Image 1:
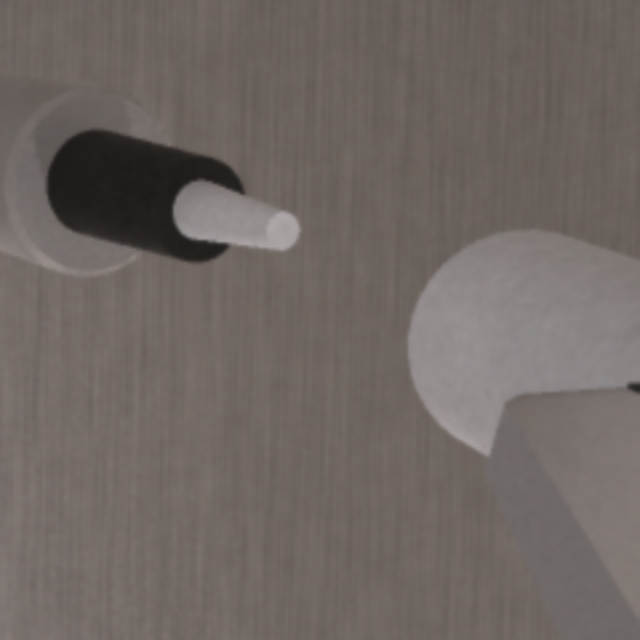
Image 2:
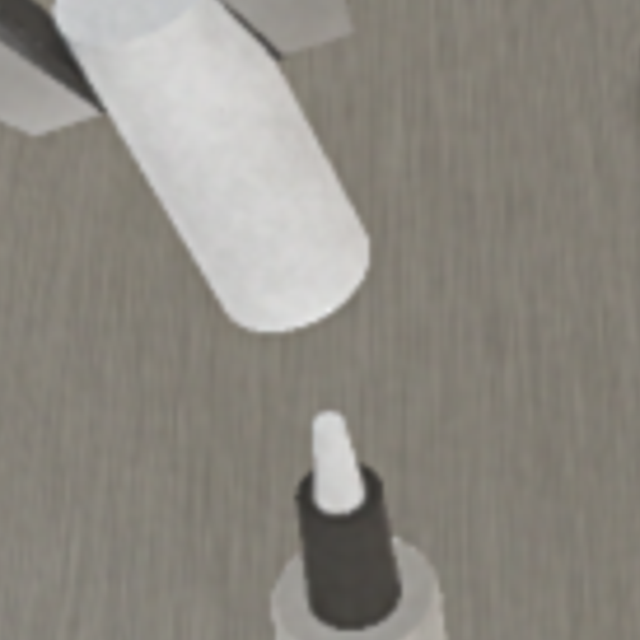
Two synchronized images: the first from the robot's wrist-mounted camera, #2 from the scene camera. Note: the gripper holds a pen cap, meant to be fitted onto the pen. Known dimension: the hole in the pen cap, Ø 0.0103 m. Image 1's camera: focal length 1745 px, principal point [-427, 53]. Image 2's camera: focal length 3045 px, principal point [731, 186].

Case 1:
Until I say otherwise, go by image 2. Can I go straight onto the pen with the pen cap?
No. Tilt the pen cap's rear end 15° to the right, pivoting on its leading end. Shift the pen cap 0.8 mm to the right and 2.7 mm away from the viewer. Then slide it straight on.
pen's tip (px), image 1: [282, 231]
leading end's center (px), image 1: [520, 342]
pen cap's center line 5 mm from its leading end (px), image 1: [569, 364]
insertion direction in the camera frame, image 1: [-0.25, -0.07, 0.96]
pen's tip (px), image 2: [328, 423]
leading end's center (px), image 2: [296, 273]
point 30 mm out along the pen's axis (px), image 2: [291, 180]
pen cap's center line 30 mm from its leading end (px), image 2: [154, 17]
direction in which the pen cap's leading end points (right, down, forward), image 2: [0.27, 0.68, 0.69]
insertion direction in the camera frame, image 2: [0.01, 0.72, 0.69]
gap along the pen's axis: 21.9 mm
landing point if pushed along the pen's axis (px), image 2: [323, 446]
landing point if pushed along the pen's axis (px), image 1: [276, 270]
